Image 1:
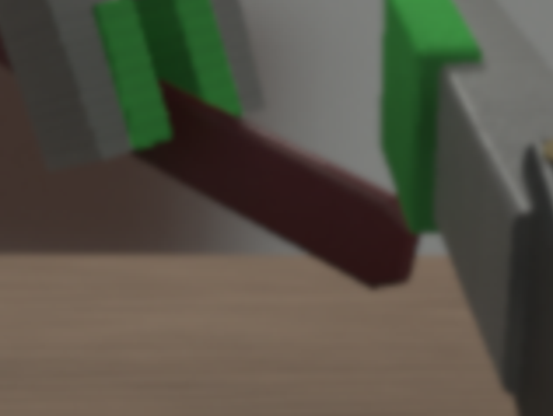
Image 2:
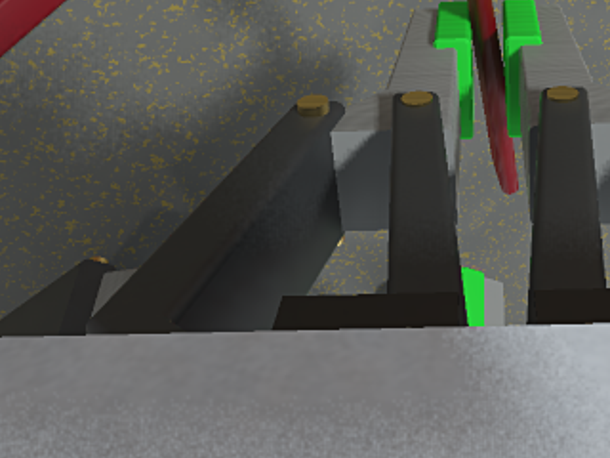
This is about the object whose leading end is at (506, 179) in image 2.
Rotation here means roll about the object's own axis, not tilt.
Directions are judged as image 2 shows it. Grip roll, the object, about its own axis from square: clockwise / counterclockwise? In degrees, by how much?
counterclockwise, 12.8 degrees
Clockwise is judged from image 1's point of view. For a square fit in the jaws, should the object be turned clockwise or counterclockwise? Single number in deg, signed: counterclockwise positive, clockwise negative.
12.8
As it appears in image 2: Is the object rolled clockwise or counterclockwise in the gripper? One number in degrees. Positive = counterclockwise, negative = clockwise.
12.8
